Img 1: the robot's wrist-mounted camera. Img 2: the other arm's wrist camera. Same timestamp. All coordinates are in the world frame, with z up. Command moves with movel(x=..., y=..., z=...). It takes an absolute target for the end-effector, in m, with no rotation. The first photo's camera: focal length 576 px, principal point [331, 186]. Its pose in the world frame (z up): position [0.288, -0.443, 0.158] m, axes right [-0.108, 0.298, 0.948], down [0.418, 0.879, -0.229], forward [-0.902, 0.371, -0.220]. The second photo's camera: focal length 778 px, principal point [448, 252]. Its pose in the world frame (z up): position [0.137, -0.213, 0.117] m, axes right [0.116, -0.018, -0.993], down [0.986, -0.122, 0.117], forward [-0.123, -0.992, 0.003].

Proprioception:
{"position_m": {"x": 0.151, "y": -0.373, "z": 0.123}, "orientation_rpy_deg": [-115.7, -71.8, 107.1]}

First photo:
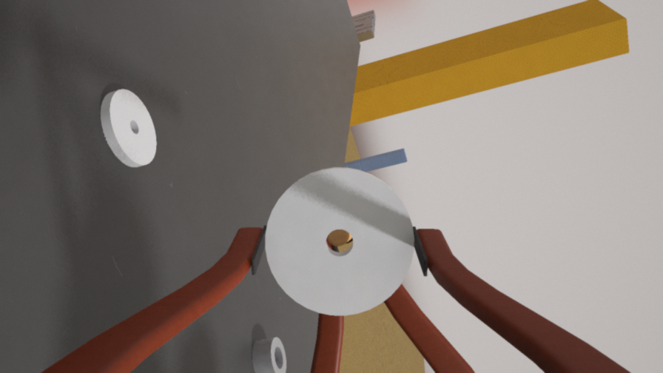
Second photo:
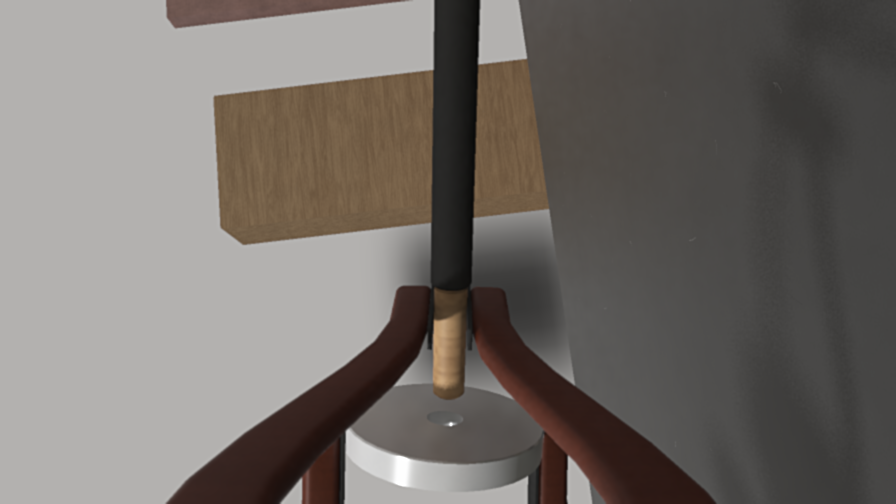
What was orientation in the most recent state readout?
[-115.7, -71.8, 107.1]

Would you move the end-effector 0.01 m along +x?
movel(x=0.161, y=-0.373, z=0.123)
